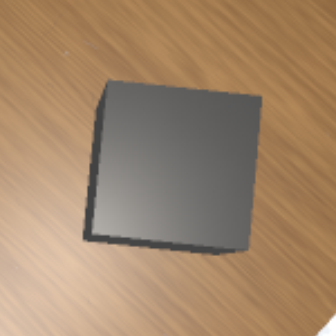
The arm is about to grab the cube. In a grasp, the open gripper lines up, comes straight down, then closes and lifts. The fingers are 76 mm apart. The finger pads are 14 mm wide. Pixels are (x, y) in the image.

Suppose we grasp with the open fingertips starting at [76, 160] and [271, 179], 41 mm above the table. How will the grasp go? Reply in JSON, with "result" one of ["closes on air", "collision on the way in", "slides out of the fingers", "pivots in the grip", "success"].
{"result": "success"}
